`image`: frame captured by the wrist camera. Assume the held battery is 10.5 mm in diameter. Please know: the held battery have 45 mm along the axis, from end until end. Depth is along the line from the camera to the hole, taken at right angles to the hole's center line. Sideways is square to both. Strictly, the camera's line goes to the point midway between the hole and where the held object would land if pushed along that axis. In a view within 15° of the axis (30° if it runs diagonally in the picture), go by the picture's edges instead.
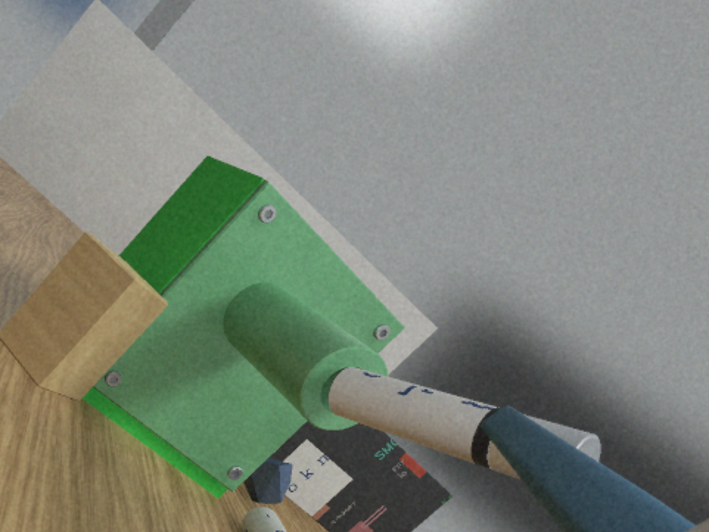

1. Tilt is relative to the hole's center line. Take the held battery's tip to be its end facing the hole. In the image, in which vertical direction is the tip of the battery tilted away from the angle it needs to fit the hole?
Down
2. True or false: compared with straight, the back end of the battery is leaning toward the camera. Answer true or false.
false
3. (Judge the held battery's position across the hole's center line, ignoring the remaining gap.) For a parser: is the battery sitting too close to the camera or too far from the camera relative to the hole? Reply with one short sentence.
It is too close to the camera.
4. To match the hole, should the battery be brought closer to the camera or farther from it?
Farther
